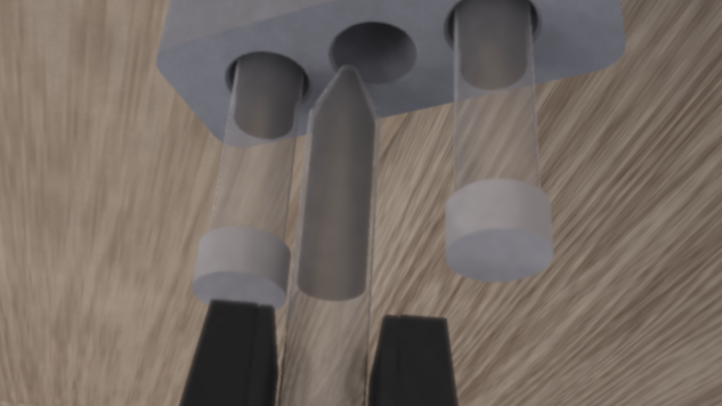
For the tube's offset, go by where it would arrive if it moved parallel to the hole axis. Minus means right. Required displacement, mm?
-4.1 mm
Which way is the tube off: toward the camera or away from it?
Away from the camera, 3.5 mm.
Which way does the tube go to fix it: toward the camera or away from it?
Toward the camera, 3.5 mm.
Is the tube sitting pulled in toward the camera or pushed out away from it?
Pushed out away from the camera, 3.5 mm.
